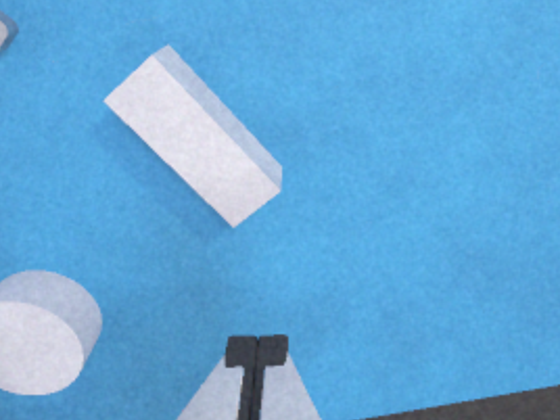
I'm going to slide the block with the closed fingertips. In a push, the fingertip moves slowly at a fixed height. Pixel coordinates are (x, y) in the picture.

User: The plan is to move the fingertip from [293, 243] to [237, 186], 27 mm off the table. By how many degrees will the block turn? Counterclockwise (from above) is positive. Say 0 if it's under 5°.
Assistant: 0
